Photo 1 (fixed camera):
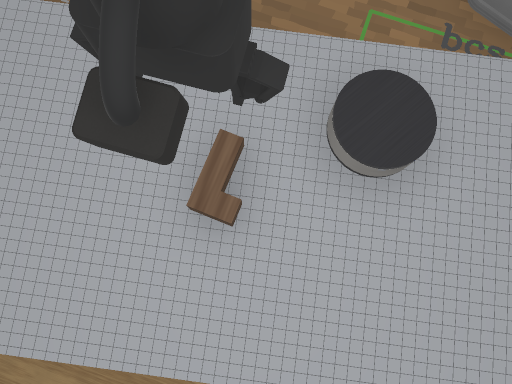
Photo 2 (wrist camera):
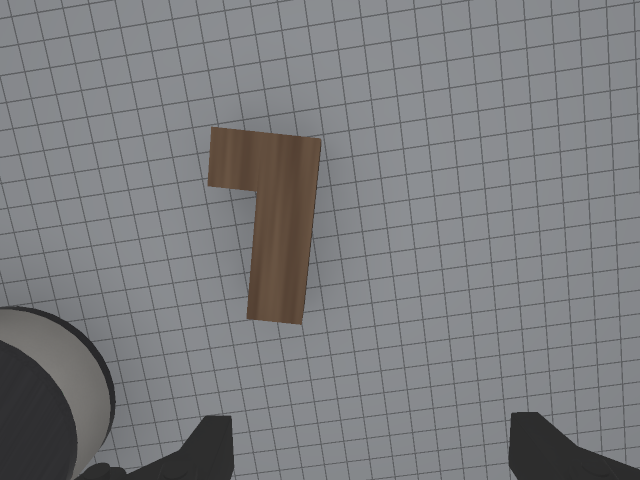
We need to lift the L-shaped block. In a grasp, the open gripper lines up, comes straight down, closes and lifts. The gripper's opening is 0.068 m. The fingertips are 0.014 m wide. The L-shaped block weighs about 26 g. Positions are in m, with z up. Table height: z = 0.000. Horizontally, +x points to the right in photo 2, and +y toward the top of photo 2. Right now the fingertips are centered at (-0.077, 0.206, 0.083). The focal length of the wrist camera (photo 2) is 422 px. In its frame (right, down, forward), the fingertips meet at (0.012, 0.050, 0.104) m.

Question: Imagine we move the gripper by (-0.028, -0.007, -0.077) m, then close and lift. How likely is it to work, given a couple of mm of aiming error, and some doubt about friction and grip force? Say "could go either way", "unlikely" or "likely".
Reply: unlikely

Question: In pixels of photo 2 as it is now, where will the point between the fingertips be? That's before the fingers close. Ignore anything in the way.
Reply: (286, 343)

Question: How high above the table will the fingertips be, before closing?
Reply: 0.006 m

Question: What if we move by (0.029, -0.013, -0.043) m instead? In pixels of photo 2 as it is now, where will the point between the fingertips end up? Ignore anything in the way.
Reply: (439, 401)

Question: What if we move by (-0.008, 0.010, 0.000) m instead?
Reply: (340, 402)

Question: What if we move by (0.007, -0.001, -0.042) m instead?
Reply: (379, 367)
